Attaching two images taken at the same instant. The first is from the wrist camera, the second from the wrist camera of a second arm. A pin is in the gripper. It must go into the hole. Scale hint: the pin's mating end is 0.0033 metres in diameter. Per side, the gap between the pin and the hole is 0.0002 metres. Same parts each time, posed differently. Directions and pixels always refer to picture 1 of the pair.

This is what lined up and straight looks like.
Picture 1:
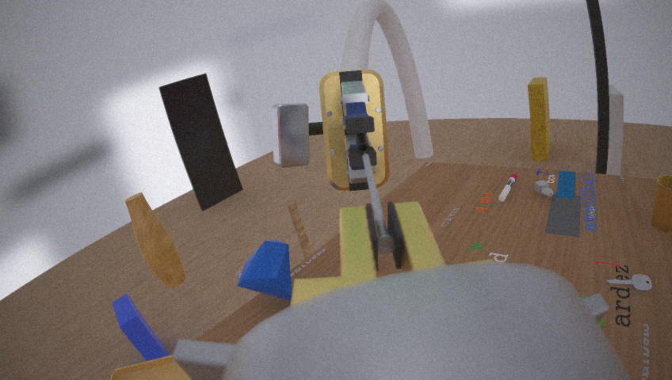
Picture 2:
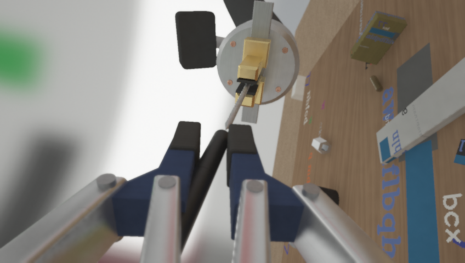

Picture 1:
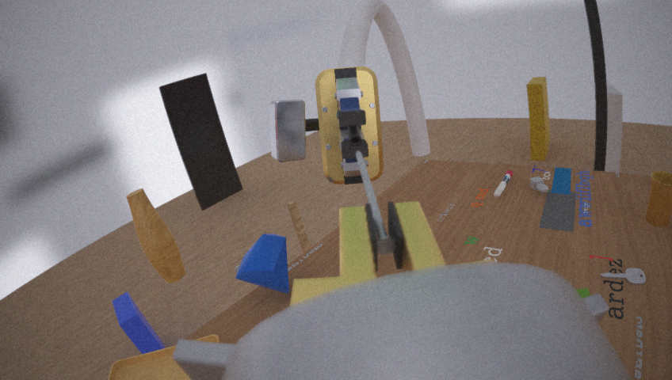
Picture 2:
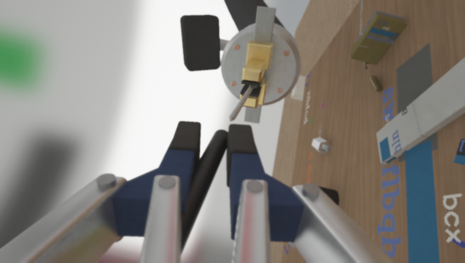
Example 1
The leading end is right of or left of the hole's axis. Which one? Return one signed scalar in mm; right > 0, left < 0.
+0.2
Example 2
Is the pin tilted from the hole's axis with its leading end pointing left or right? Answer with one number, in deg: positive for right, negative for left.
-3
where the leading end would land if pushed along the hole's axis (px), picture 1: (355, 140)
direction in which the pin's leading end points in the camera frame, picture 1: [-0.05, -0.49, 0.87]

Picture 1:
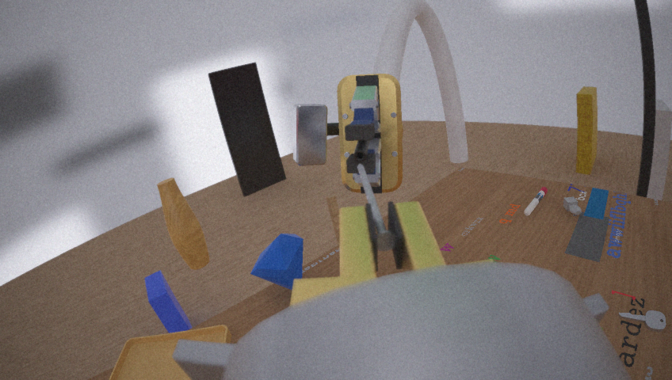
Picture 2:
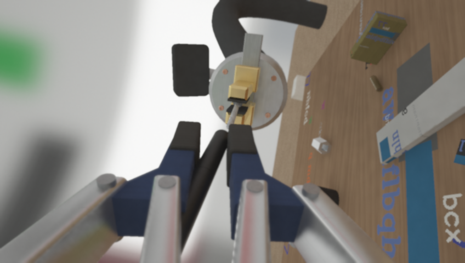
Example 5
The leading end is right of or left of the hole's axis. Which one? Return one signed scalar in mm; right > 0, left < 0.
+0.9
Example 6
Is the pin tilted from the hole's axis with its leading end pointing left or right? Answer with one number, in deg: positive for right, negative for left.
-10
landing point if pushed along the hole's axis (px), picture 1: (361, 158)
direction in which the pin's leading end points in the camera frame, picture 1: [-0.03, -0.38, 0.92]

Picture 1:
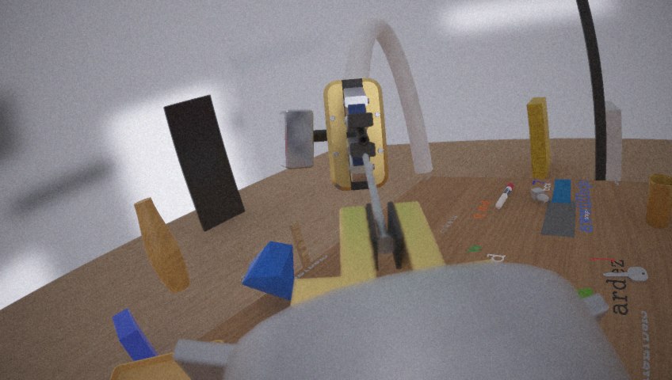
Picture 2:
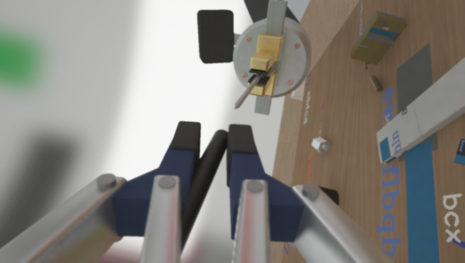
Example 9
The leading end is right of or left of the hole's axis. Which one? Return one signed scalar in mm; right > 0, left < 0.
-1.7
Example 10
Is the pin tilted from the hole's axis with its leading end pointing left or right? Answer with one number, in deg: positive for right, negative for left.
0
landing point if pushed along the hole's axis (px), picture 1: (361, 140)
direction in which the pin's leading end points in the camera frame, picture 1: [0.00, -0.47, 0.88]

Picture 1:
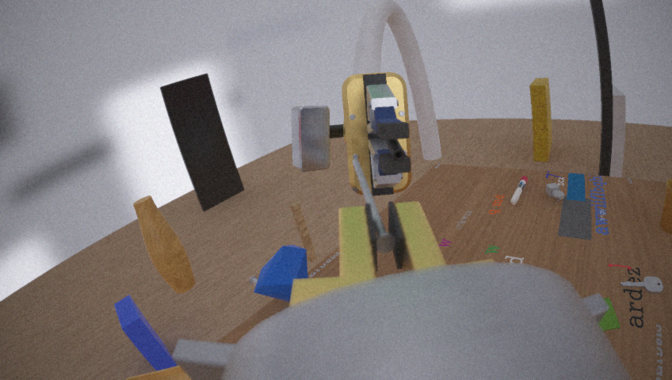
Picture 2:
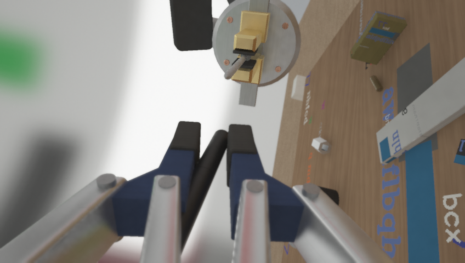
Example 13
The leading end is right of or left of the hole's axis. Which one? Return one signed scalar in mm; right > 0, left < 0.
-24.2
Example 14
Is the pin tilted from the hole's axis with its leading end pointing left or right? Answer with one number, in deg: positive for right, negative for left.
-5
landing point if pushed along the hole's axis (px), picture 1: (354, 157)
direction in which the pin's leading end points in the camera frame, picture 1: [-0.07, -0.43, 0.90]

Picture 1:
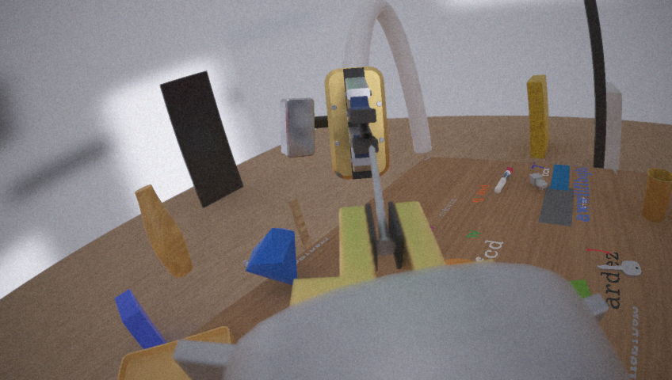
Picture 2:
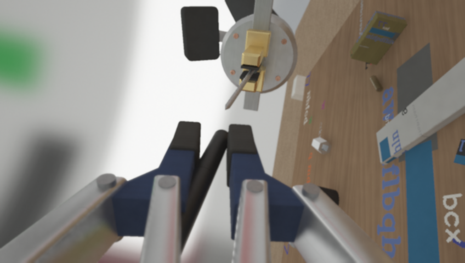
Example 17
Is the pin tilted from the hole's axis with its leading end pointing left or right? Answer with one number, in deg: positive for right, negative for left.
+3
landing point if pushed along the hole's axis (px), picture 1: (366, 129)
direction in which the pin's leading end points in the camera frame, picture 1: [0.04, -0.53, 0.84]
